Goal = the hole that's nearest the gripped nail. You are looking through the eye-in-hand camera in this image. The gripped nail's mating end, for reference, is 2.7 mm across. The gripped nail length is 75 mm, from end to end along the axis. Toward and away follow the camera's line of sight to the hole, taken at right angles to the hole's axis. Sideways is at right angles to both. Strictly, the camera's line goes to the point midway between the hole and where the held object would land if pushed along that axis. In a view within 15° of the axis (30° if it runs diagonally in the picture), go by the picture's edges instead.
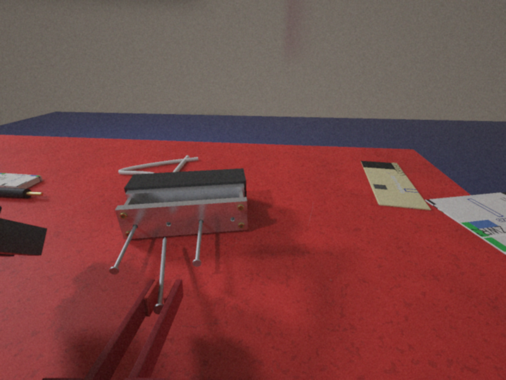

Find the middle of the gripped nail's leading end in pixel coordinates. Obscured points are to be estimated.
[165, 237]

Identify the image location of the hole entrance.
[168, 224]

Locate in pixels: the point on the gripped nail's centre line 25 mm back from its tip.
[163, 255]

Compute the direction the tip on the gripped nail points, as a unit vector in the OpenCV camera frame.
[-0.27, -0.32, 0.91]

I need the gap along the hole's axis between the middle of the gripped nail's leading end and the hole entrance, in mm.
17

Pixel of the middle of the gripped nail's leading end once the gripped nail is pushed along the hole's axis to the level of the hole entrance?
[168, 224]

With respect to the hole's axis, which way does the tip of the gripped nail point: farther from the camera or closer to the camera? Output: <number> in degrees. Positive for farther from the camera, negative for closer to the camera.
+11

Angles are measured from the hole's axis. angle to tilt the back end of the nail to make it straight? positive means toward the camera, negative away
-11°

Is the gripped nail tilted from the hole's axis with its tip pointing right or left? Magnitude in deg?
5° left

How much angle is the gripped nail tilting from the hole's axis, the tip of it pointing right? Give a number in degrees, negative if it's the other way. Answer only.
-5
